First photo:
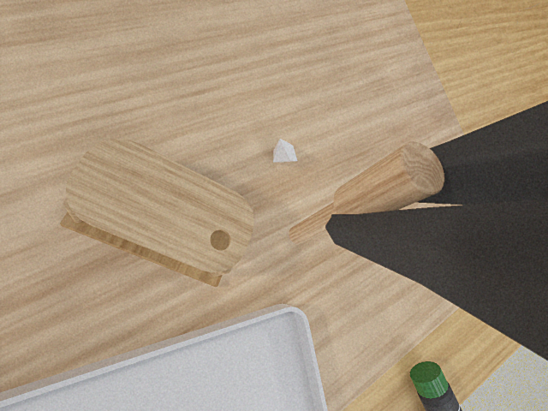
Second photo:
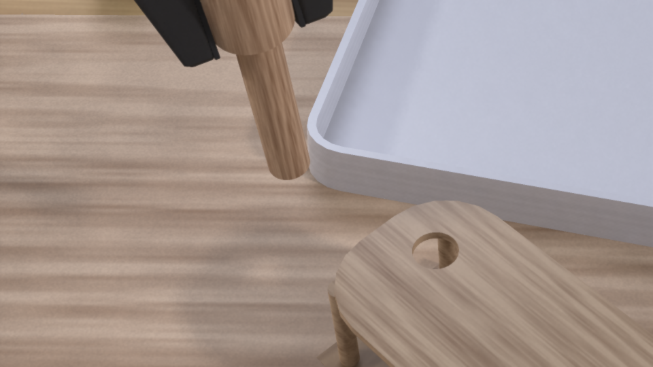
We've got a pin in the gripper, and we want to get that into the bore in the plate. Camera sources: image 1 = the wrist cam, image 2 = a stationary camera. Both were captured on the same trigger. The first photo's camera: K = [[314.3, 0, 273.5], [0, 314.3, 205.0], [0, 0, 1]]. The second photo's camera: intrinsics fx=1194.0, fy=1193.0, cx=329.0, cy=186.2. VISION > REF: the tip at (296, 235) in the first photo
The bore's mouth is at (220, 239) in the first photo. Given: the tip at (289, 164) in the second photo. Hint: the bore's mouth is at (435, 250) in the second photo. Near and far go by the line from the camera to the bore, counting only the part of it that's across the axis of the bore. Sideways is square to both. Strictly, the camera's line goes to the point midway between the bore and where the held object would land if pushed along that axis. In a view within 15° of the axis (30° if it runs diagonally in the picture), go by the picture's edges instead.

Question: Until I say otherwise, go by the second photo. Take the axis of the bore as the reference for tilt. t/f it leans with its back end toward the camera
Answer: true
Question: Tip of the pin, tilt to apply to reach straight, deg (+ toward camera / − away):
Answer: 4°
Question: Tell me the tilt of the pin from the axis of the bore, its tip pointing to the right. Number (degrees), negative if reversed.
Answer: 2
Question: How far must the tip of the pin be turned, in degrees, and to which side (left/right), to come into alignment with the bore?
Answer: 2 degrees, left
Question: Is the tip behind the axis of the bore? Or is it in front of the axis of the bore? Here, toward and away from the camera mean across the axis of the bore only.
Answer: Behind
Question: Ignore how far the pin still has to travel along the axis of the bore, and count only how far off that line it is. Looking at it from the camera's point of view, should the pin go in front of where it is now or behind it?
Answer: front
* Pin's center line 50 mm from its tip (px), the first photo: (358, 201)
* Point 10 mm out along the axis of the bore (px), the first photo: (226, 236)
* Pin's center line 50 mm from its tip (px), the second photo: (248, 9)
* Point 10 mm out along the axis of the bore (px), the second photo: (433, 222)
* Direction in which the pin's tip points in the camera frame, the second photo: [0.14, 0.60, 0.79]
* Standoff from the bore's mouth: 15.2 mm
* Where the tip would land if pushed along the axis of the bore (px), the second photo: (297, 206)
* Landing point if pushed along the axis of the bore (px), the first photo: (283, 240)
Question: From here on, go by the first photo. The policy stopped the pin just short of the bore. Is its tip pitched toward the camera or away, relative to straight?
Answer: Its tip is pitched toward the camera.
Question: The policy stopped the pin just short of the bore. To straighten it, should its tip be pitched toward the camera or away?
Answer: Its tip should be pitched away from the camera.
